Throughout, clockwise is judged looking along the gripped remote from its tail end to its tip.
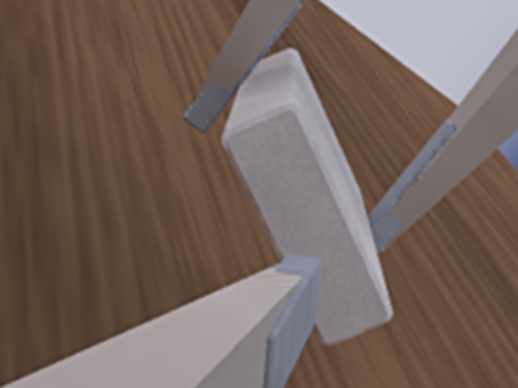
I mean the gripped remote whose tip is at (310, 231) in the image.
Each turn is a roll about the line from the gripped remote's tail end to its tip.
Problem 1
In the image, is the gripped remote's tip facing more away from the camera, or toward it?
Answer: Toward
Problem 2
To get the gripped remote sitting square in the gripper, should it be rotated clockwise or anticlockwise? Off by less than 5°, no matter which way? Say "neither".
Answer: Clockwise
